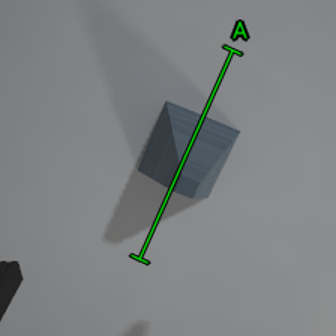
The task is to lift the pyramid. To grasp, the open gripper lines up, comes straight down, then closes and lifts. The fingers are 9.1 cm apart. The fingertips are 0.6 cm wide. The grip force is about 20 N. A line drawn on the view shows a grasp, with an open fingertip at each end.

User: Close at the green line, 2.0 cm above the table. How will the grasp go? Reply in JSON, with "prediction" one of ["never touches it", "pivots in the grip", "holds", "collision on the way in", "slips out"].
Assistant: {"prediction": "holds"}
